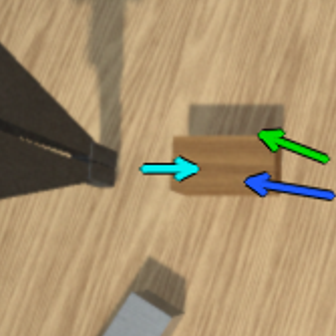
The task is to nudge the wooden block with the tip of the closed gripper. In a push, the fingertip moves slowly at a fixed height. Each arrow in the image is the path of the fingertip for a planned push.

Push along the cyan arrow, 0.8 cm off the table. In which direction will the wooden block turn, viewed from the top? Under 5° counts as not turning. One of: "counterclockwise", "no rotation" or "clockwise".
no rotation
